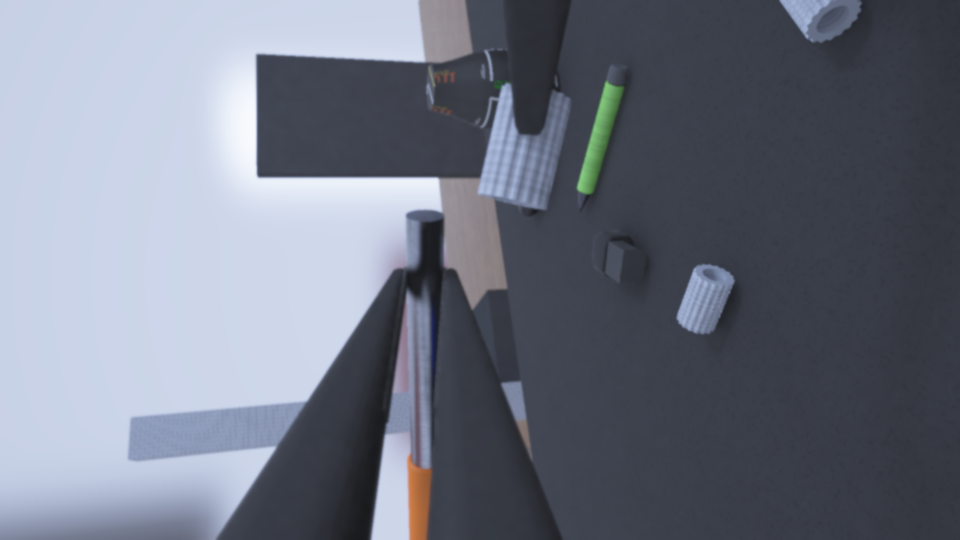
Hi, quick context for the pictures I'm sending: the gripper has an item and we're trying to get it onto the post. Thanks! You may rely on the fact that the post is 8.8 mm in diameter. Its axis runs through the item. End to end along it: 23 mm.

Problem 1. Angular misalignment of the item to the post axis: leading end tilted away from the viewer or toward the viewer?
toward

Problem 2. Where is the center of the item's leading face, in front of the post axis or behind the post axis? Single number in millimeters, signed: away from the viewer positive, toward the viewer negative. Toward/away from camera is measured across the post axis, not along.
-3.7

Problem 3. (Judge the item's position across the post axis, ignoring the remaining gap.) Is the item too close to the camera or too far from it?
Too close

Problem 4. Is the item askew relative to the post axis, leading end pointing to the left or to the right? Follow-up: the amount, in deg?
left, 12°

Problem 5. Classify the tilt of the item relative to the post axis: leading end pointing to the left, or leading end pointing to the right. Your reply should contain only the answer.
left

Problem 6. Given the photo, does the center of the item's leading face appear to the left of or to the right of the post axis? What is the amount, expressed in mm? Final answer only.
right, 19.3 mm

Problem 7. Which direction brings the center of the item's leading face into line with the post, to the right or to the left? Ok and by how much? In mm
left, 19.3 mm

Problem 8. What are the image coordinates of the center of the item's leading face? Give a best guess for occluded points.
(512, 201)

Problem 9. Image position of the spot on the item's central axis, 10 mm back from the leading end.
(522, 156)

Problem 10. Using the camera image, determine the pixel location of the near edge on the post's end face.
(423, 221)

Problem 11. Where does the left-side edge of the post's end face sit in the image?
(405, 214)

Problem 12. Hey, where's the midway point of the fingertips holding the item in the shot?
(529, 125)

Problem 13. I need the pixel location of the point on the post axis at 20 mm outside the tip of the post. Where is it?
(424, 125)

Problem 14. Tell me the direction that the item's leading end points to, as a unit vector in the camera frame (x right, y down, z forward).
[-0.22, 0.97, 0.07]

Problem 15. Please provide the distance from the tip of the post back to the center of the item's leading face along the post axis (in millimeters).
4.9 mm

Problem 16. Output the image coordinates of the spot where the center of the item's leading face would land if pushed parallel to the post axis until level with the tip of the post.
(510, 222)

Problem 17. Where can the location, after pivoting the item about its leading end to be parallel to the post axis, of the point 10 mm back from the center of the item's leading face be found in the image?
(514, 155)
